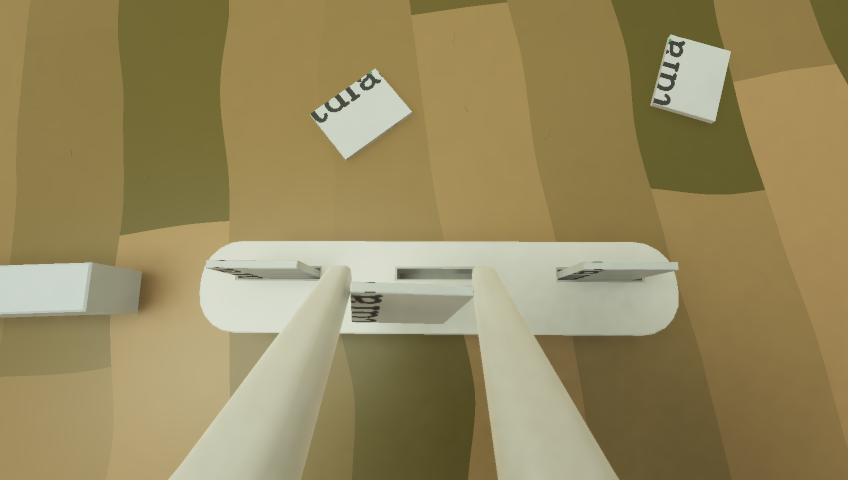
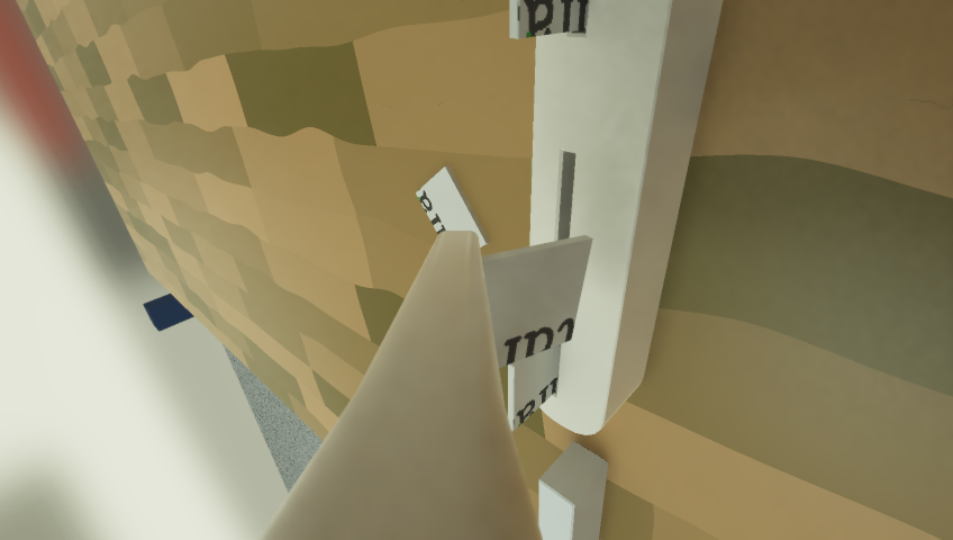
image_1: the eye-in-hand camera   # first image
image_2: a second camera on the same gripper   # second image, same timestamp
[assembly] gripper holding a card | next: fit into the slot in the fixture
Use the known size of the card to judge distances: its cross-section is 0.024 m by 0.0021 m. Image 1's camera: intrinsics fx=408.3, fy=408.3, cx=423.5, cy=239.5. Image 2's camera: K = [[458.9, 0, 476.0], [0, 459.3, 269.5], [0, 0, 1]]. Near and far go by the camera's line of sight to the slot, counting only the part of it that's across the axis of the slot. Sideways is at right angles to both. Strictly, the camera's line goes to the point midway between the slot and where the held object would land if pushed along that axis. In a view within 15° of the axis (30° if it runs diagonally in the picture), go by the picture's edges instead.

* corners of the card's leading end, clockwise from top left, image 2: [585, 234], [593, 238], [571, 339], [565, 335]

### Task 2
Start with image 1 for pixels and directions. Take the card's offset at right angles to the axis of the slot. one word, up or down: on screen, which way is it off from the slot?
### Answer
down

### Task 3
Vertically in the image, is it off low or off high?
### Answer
Low
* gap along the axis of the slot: 0.0136 m
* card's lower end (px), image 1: [398, 319]
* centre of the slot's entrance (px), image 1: [438, 273]
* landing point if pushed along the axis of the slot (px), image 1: [401, 319]
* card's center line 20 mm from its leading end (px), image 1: [406, 302]

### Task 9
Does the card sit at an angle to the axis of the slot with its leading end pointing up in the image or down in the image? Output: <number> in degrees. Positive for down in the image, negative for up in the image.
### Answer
10

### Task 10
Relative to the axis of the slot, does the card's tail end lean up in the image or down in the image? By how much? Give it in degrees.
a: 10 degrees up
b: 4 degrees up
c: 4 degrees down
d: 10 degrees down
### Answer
a
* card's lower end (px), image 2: [578, 289]
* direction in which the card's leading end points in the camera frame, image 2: [0.80, -0.18, 0.57]
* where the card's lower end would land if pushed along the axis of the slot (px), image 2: [611, 264]

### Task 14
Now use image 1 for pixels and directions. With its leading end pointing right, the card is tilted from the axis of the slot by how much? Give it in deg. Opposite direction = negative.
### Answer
-10

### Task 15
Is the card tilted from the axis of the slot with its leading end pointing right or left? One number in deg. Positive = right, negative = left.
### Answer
-10
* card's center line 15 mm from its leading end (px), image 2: [526, 305]
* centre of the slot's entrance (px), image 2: [564, 205]

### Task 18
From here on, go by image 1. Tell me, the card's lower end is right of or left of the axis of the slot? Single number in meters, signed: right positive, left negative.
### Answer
-0.0110

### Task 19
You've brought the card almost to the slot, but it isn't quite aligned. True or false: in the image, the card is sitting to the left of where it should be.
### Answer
True
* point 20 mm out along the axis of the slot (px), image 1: [439, 264]
